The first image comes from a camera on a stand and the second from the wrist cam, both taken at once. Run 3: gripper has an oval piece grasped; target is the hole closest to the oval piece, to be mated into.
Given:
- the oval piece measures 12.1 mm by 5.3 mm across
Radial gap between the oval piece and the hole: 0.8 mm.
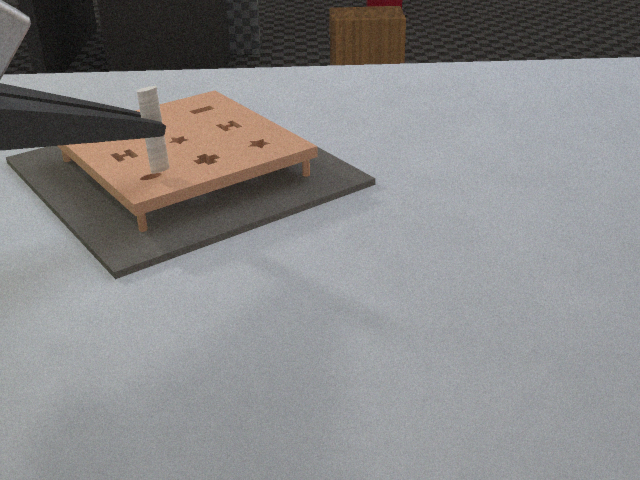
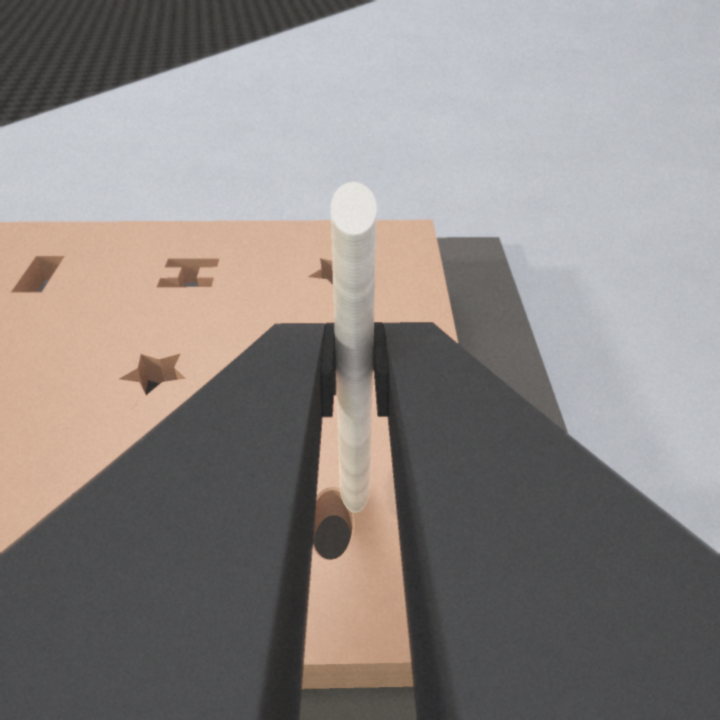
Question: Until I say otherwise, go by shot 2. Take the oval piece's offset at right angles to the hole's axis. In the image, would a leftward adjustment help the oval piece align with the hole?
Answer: Yes
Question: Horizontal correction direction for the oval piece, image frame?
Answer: left
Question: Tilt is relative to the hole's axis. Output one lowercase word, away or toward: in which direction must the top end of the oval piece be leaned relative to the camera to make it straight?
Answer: away
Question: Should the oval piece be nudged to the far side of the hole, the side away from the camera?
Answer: No
